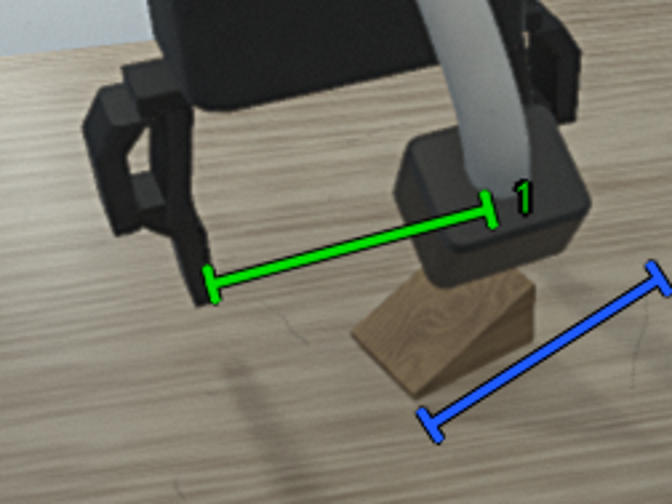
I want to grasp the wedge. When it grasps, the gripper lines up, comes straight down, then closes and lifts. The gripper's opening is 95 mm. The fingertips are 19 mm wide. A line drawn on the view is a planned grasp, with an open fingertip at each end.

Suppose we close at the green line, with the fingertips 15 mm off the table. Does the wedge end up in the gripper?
No
